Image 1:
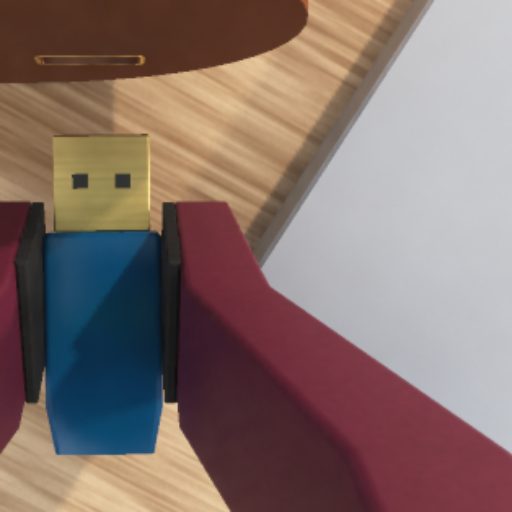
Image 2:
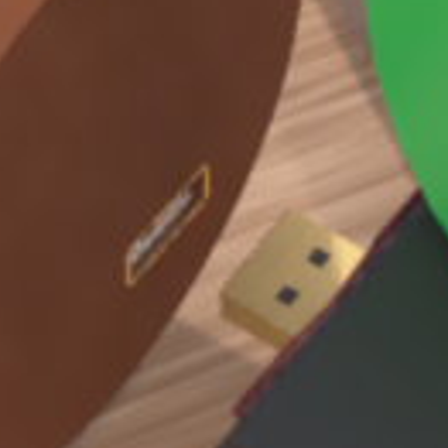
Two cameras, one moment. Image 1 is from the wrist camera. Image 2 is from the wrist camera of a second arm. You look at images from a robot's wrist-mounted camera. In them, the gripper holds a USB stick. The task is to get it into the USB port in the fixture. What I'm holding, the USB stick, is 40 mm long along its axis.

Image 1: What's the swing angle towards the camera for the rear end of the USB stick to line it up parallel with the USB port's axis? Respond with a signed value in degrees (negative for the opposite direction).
0

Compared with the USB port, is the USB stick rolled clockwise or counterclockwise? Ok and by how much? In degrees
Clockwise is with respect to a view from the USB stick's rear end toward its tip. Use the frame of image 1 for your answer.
1° counterclockwise
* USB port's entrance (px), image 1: (89, 60)
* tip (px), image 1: (101, 135)
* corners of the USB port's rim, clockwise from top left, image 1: (37, 56), (140, 56), (139, 63), (41, 63)
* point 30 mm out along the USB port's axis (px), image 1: (92, 299)
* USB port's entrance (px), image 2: (167, 225)
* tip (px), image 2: (254, 261)
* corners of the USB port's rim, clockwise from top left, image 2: (204, 167), (205, 197), (130, 283), (128, 253)
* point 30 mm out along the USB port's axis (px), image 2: (425, 375)
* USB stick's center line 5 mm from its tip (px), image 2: (296, 286)
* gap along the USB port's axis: 9.3 mm
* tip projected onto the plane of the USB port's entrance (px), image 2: (175, 215)
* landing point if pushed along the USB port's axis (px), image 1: (100, 60)
